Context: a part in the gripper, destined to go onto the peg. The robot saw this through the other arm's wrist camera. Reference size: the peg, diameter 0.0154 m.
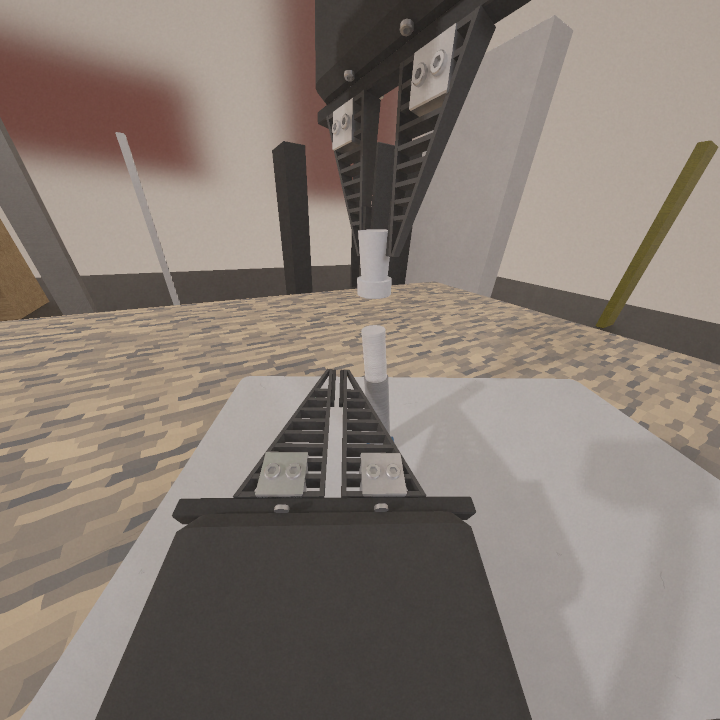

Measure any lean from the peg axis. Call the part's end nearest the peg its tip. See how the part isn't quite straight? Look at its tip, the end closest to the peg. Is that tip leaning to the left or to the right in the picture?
Left
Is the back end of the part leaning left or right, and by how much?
Right, 4°
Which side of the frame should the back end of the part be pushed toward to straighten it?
Left
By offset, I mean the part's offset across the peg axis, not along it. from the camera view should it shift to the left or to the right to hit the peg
to the left
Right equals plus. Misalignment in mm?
1.7 mm
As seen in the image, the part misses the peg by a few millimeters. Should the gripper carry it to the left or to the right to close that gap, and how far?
To the left, 1.7 mm
